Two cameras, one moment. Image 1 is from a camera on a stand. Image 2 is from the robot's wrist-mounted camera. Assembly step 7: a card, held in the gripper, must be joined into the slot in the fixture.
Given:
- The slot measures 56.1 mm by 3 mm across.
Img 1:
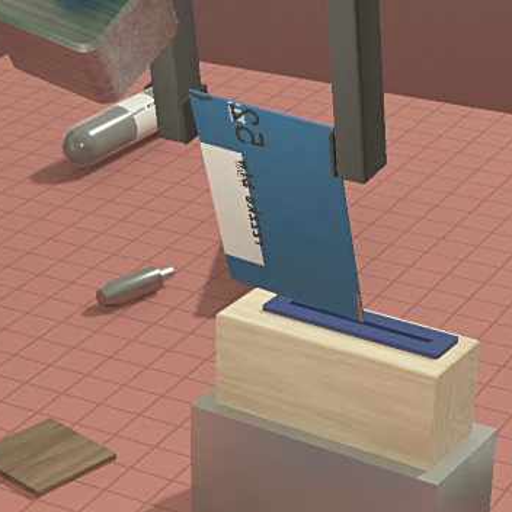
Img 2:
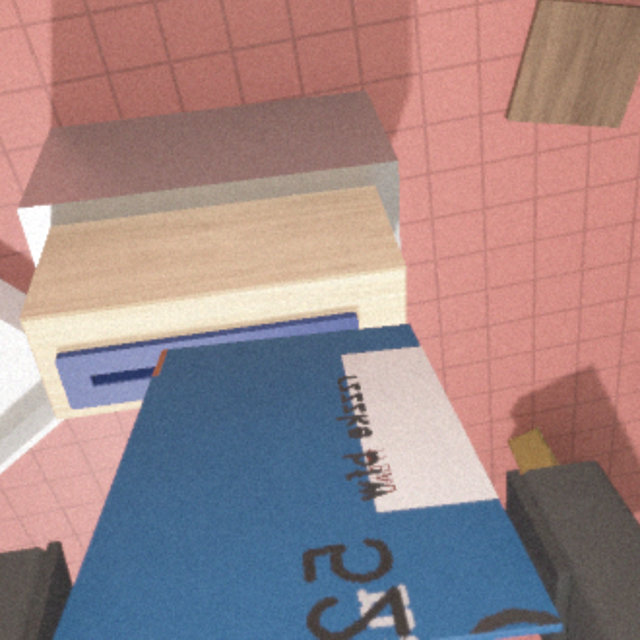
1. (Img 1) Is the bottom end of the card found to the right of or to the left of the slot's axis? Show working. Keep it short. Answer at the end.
Tip at (296, 299), slot at (358, 320)
Gap along the axis ≈ 8.5 mm
Pushed straight in, it lands at (295, 321)
Its miss has a component of 62.6 px left
Scale that way ≈ 2.87 px/mm
Offset = 62.6 / 2.87 = 21.8 mm
Answer: Left

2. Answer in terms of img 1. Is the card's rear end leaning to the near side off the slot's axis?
Yes

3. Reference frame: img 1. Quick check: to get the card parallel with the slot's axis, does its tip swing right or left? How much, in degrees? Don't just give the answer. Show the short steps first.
Tip at (296, 299)
50 mm back along its center line: (276, 193)
If it were straight, that would be at (300, 165)
The difference has a component of 22.3 px left
At about 3.03 px/mm, that's 22.3 / 3.03 = 7.4 mm
Its rear end leans asin(7.4 / 50) = 9° that way, so its tip points right
Answer: Left, 9 deg

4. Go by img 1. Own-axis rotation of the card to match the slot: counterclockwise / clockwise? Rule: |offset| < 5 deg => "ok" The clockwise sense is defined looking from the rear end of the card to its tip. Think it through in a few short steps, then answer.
Across its tip, its midline runs from (234, 280) to (360, 320)
Matched to the slot, that would run from (234, 280) to (361, 320)
So it's rolled about 1° clockwise
Answer: ok

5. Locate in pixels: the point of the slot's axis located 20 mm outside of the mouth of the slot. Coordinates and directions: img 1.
(361, 268)

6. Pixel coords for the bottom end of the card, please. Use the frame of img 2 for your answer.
(286, 338)

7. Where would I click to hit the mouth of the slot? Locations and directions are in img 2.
(213, 364)

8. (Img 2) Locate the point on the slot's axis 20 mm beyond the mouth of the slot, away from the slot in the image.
(213, 432)

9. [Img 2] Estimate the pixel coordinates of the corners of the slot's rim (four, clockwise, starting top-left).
(90, 376), (330, 342), (331, 351), (93, 385)

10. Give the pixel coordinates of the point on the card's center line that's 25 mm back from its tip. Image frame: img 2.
(289, 389)

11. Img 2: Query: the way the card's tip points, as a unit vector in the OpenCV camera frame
[-0.05, -0.16, 0.99]

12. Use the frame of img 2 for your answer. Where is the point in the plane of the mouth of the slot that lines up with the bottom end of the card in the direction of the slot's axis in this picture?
(283, 312)
